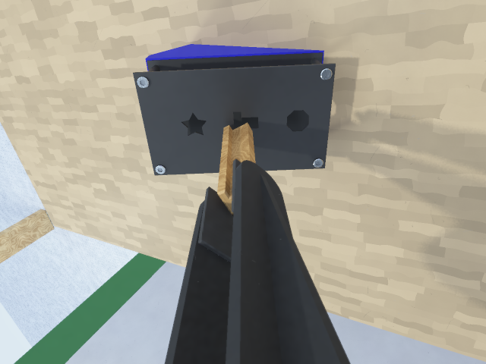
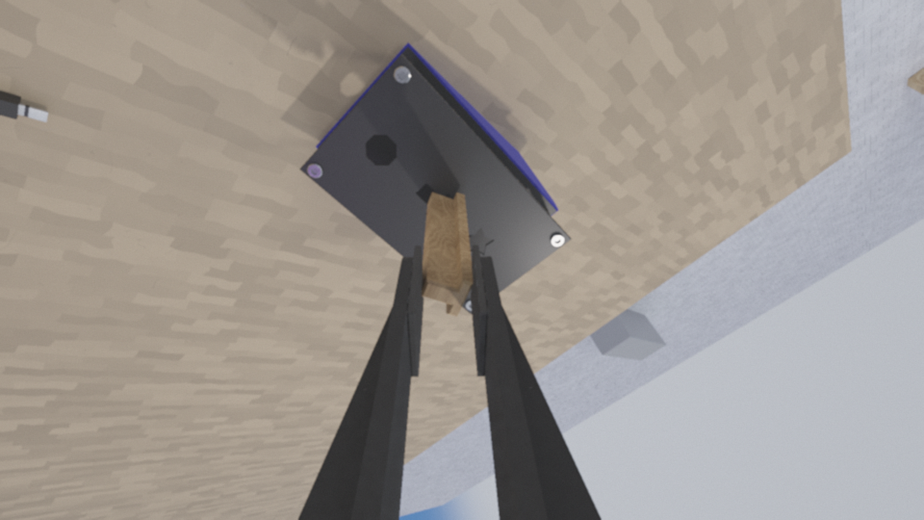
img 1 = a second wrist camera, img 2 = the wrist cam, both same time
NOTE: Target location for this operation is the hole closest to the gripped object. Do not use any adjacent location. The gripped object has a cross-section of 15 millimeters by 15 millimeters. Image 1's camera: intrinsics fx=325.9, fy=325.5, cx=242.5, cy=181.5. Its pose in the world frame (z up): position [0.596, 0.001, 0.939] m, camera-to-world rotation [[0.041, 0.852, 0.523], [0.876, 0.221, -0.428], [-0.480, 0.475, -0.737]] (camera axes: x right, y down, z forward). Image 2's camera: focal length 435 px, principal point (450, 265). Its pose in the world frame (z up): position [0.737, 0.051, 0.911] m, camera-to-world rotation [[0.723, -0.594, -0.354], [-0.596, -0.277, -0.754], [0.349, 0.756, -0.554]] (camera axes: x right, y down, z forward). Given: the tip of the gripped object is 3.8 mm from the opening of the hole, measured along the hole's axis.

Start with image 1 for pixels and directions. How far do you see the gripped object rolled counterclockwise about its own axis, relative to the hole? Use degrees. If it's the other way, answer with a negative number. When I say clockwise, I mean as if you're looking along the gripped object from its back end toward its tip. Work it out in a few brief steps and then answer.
Across its tip, its midline runs from (230, 136) to (248, 127)
Matched to the hole, that would run from (229, 132) to (250, 131)
So it's rolled about 25° counterclockwise
Answer: 25

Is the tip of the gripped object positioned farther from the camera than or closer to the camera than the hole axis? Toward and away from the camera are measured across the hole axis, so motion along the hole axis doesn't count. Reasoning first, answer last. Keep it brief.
Image 1: tip at (239, 131), hole at (246, 123)
Image 2: tip at (444, 202), hole at (432, 199)
Let g be the gap along the axis, d the offset away from image 1's camera, and s the offset to the right in image 1
s ≈ -4.3 mm
In image 1 it looks 5.1 mm out along the axis: 0.36 g + 0.93 d + 0.03 s = 5.1
In image 2 it looks 1.4 mm out along the axis: 0.39 g - 0.68 d - 0.62 s = 1.4
Solving: g = 3.9 mm, d = 4.1 mm
Answer: Farther
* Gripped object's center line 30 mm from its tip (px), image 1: (239, 152)
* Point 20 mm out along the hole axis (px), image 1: (246, 135)
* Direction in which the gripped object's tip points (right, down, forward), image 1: [-0.01, -0.52, 0.85]
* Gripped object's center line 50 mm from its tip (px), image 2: (444, 254)
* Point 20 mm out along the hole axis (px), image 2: (431, 216)
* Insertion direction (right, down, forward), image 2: [-0.01, -0.52, 0.85]
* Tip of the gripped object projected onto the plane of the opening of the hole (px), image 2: (444, 199)
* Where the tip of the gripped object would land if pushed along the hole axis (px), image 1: (239, 129)

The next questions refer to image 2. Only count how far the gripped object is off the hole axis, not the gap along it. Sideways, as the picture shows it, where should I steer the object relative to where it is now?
Further left

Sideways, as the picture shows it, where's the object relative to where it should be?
Too far right
